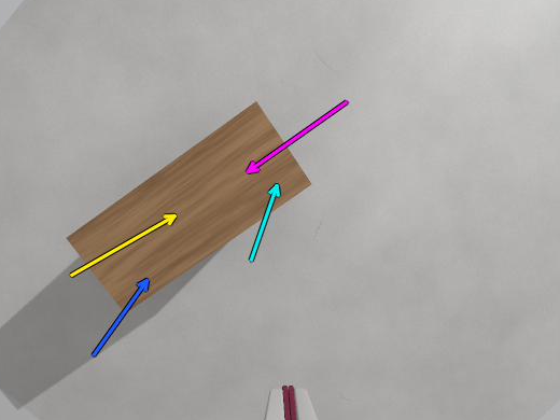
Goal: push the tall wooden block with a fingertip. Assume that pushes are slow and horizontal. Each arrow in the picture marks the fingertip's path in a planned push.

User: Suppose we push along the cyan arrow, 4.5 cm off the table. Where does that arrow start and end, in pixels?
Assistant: From (251, 260) to (276, 185)

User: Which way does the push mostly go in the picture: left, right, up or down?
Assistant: up

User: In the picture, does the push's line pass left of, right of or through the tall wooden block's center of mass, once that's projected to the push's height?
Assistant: Right of it

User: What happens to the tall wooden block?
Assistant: It slides, and turns counterclockwise by about 10° (seen from above).
